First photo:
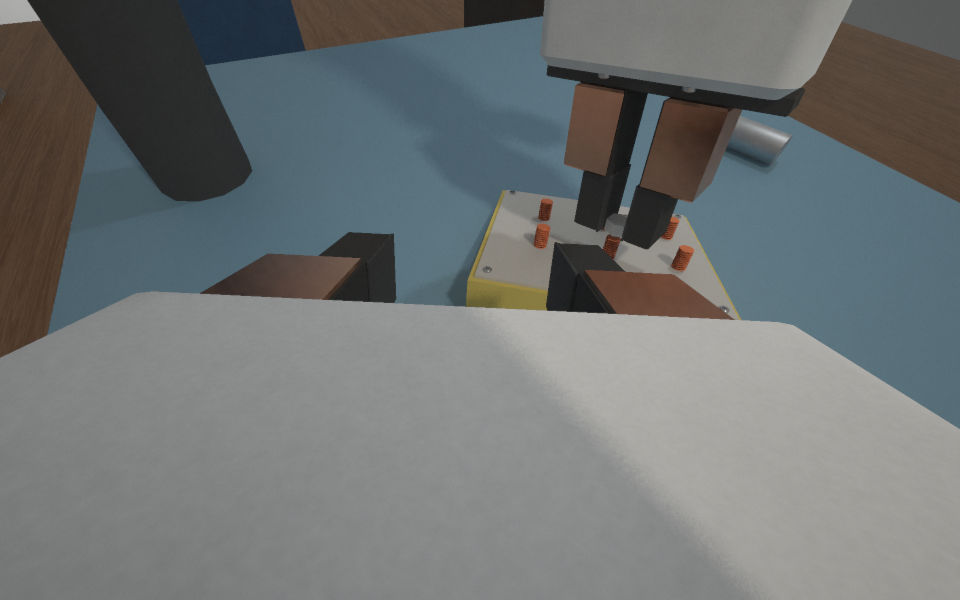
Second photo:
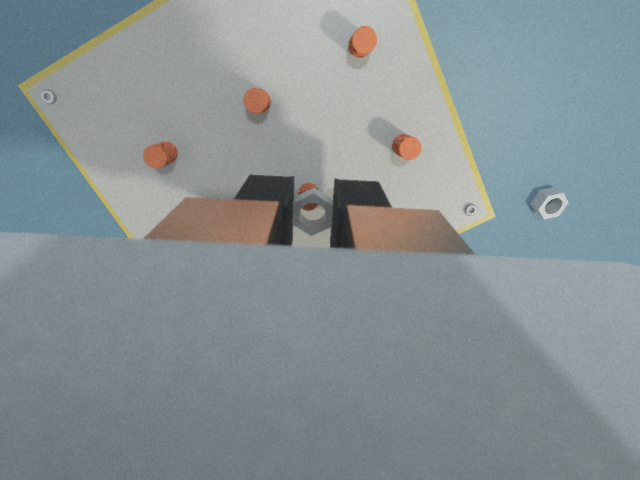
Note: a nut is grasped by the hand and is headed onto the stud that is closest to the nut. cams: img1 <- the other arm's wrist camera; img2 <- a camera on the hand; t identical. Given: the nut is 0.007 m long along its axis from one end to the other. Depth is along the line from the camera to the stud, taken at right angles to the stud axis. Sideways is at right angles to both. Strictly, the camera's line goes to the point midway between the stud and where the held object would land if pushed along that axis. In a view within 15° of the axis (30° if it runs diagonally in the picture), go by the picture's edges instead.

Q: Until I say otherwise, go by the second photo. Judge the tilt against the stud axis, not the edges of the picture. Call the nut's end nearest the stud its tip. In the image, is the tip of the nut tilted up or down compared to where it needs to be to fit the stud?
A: up

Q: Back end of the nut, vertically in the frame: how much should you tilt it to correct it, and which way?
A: 4°, up

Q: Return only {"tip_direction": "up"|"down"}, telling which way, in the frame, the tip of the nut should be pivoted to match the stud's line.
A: {"tip_direction": "down"}

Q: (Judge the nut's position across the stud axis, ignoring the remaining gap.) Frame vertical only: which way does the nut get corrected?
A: Toward the top

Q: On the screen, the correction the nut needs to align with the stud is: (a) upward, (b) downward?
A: (a) upward

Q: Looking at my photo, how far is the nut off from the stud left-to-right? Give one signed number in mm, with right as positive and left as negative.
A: +1.6 mm
